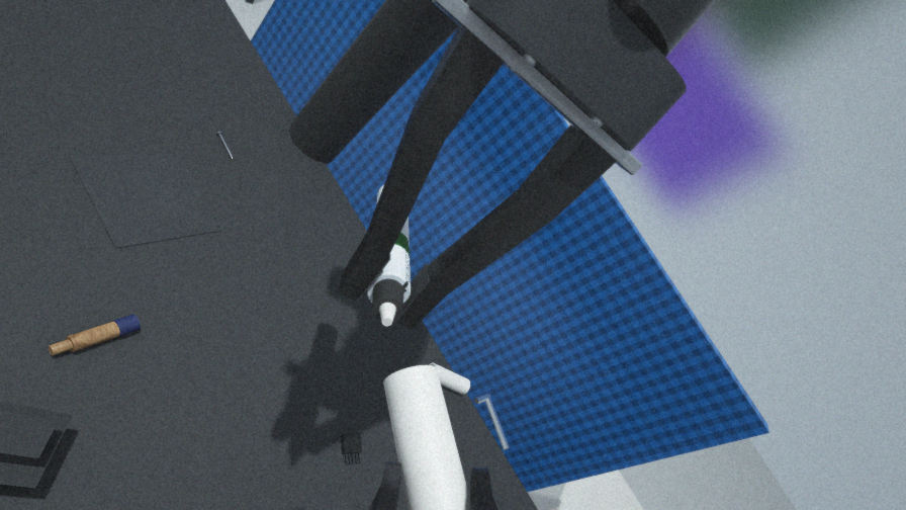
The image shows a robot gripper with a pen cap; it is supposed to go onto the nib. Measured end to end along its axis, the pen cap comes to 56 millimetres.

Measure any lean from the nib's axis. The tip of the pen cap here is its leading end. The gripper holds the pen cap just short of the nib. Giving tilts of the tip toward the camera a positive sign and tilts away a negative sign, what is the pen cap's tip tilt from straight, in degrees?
+27°
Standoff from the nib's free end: 31.8 mm
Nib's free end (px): x=387, y=322
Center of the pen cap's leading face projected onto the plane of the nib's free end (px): x=409, y=318
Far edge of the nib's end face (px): x=387, y=326

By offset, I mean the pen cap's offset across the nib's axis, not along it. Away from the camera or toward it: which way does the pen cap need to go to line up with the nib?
away

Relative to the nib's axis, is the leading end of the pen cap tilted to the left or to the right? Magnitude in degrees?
12° left

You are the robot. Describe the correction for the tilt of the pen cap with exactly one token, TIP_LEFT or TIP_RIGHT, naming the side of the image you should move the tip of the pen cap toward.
TIP_RIGHT
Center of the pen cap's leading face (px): x=410, y=375
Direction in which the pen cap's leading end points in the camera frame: [-0.26, -0.83, 0.50]
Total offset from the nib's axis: 9.2 mm
